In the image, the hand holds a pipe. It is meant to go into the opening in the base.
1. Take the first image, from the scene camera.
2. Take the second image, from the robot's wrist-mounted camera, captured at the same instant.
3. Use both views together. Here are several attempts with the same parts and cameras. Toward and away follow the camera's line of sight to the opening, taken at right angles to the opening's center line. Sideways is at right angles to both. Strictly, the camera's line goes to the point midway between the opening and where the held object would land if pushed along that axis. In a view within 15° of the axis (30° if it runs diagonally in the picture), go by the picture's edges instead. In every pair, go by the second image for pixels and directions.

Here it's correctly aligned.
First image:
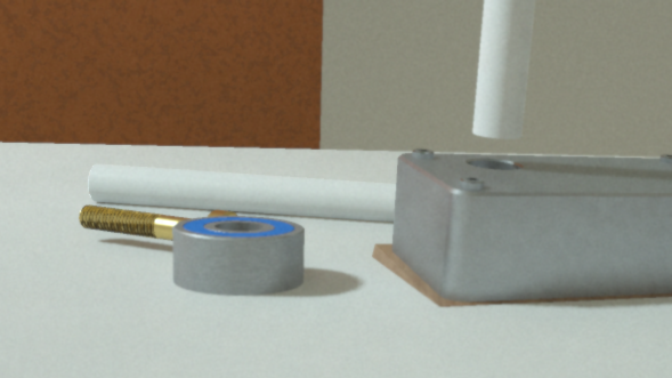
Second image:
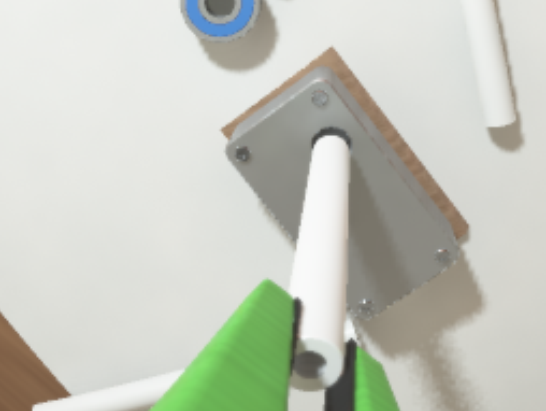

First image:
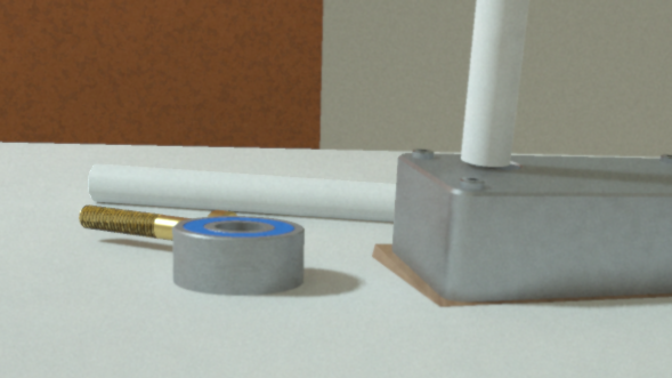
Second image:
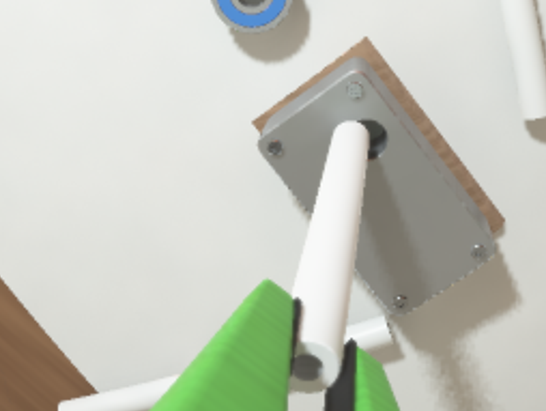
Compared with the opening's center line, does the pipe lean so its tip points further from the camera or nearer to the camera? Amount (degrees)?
nearer, 1.4 degrees
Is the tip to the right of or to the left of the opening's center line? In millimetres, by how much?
left, 4.9 mm

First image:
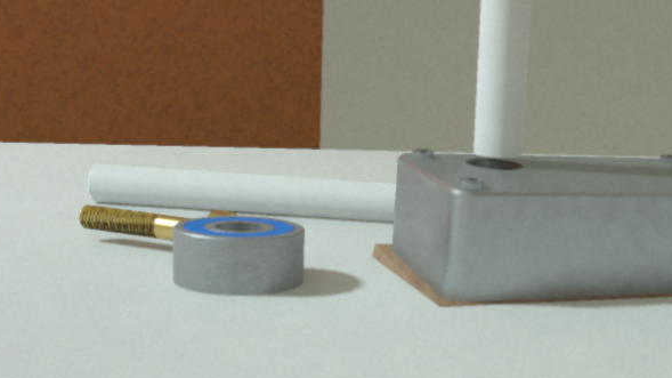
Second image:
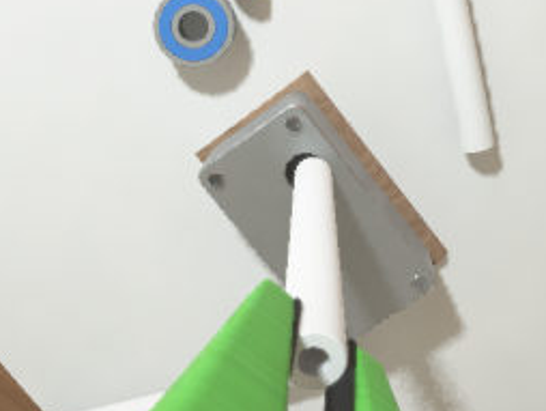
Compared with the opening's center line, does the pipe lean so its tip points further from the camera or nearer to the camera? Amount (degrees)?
further, 3.2 degrees
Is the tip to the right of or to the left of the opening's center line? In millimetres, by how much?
right, 2.4 mm

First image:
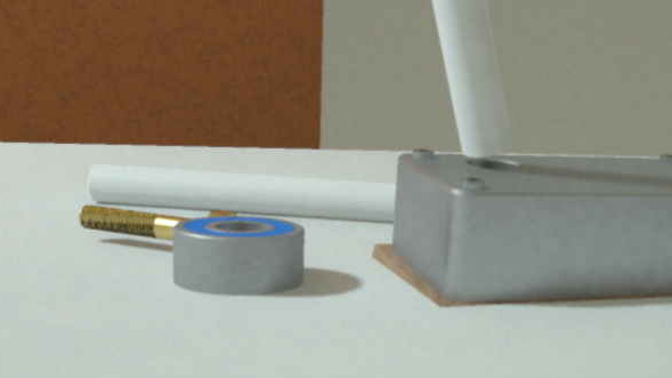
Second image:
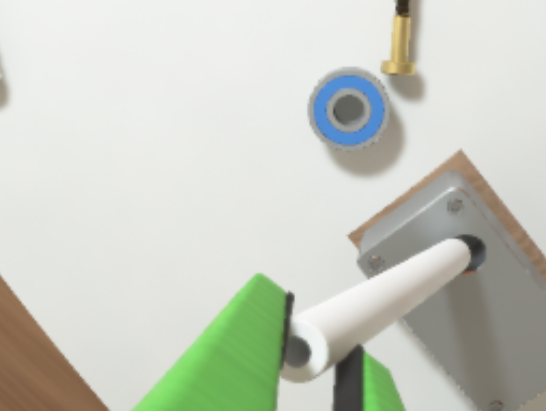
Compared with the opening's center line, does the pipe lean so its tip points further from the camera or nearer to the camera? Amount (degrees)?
further, 14.4 degrees
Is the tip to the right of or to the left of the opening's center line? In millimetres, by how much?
left, 4.2 mm

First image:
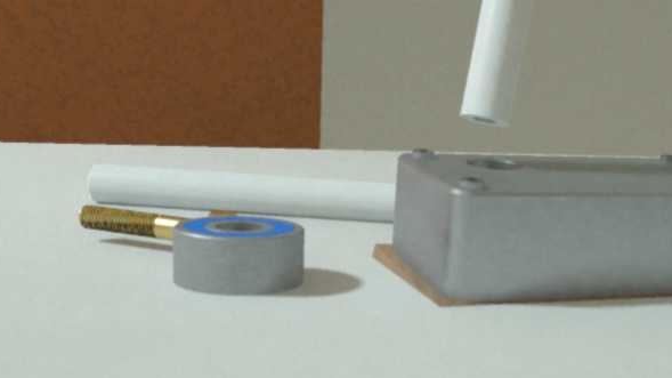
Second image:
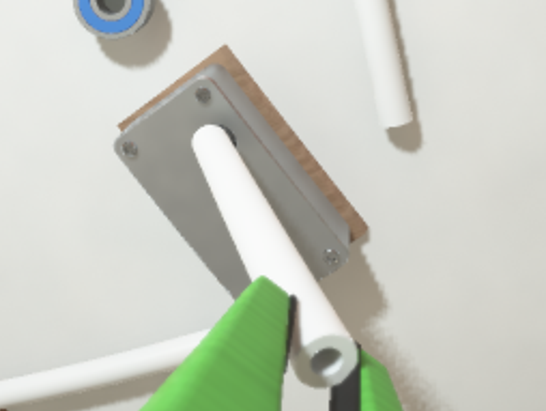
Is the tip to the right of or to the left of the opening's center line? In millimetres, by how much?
left, 1.8 mm

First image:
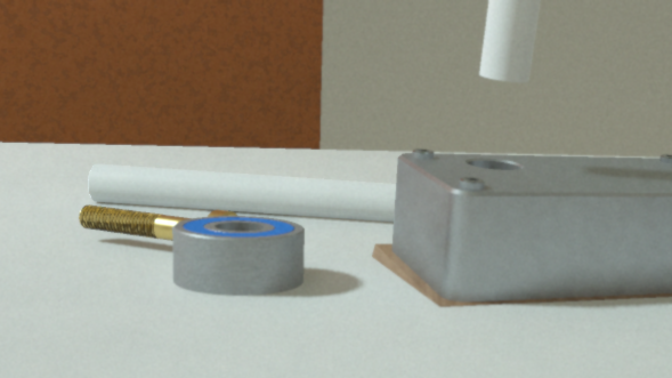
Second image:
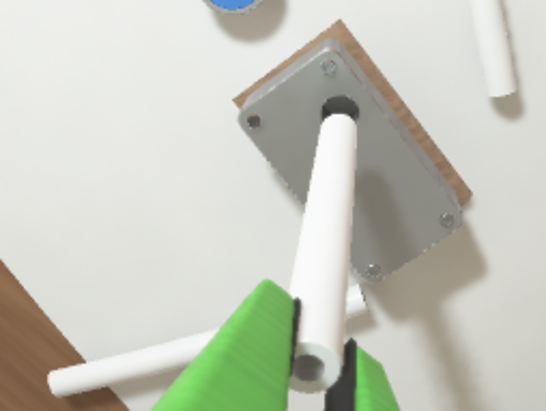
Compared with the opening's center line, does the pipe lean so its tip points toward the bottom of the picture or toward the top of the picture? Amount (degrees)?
up, 2.7 degrees
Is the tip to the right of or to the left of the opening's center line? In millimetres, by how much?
0.0 mm
